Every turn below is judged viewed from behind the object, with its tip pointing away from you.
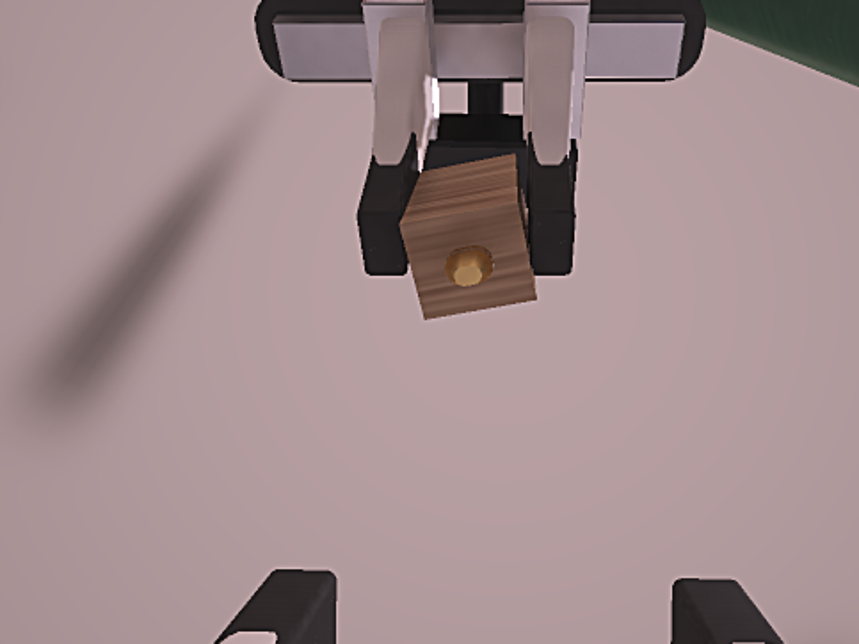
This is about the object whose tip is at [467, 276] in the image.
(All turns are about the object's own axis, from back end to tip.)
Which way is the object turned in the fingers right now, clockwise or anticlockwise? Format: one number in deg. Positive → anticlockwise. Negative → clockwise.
-11
